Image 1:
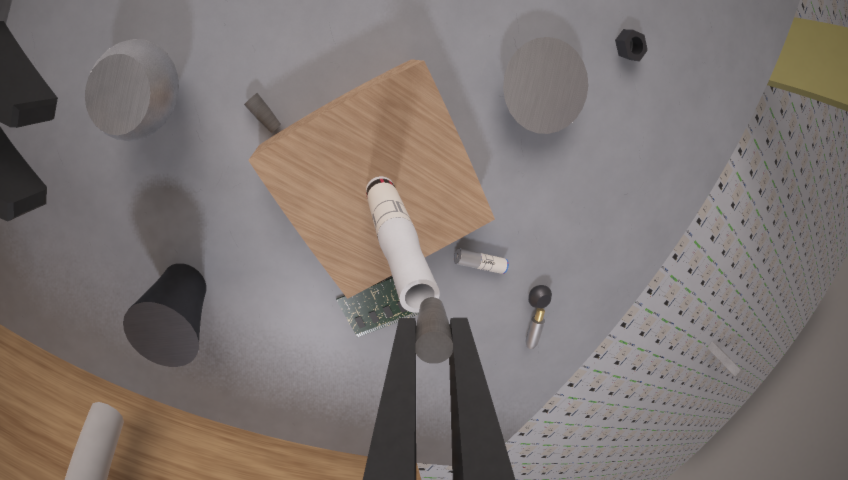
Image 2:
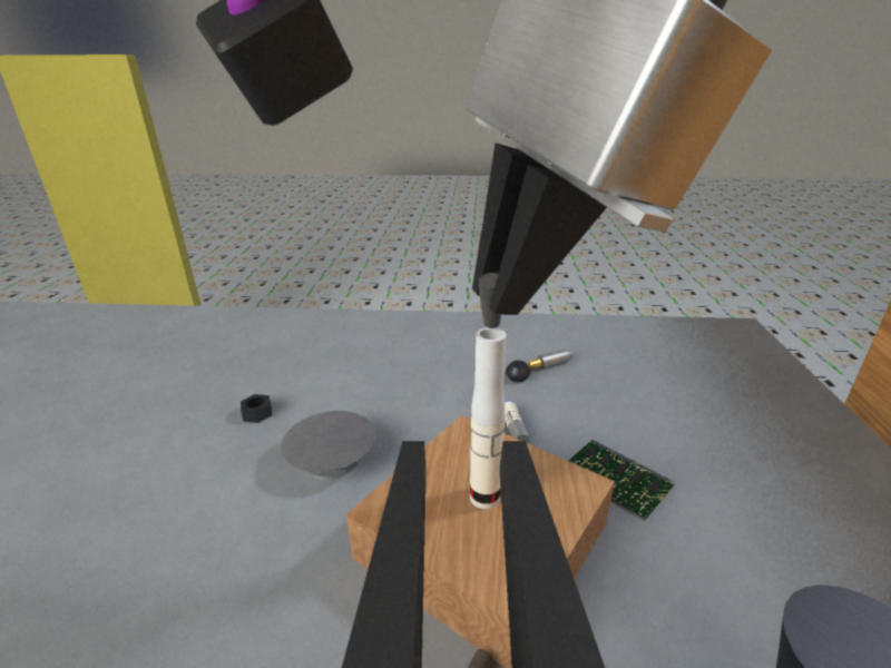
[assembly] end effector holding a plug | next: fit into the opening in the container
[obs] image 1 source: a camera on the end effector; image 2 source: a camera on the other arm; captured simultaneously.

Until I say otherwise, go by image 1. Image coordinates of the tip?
[431, 307]
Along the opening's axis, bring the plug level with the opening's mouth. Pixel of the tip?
[428, 300]
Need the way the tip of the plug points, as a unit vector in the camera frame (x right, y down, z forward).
[-0.01, -0.29, 0.96]
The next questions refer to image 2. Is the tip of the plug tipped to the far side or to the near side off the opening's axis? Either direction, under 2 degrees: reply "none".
far side
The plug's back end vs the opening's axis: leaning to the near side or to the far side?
near side
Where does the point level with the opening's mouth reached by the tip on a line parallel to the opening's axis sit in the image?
[491, 330]
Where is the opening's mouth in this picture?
[491, 334]
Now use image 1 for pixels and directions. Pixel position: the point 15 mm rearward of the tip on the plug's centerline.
[432, 327]
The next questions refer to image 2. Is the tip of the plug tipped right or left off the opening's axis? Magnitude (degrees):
2 degrees right
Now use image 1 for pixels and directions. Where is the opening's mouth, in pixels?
[419, 296]
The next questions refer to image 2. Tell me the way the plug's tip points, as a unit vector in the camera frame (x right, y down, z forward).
[0.07, 0.71, 0.70]
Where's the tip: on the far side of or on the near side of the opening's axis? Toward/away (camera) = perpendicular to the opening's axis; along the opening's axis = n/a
far side
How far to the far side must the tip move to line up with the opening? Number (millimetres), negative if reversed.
-4.5
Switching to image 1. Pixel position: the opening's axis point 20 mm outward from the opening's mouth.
[432, 328]
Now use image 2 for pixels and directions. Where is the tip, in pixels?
[492, 322]
